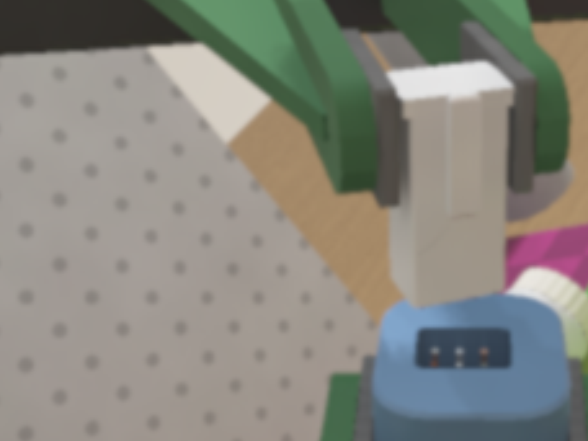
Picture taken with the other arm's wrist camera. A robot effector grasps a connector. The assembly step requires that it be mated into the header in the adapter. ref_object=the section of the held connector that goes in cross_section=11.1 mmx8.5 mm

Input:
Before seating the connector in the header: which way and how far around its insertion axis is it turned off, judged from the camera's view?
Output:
counterclockwise 22.6°

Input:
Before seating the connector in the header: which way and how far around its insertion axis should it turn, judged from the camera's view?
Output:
clockwise 22.6°

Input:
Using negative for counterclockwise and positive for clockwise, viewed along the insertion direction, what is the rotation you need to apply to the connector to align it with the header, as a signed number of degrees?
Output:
+22.6°

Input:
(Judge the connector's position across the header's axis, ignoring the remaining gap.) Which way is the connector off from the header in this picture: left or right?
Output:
left

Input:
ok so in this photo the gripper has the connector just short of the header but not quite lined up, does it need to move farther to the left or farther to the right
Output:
farther to the right

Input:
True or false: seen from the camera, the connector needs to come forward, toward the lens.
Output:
False

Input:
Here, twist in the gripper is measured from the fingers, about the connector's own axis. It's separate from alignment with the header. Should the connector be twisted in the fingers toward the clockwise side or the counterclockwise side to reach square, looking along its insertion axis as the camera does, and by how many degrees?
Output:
the clockwise side, 6.6 degrees

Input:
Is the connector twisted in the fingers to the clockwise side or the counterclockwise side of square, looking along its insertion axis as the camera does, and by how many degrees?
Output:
the counterclockwise side, 6.6 degrees

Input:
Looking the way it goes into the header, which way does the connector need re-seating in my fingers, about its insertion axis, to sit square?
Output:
Clockwise
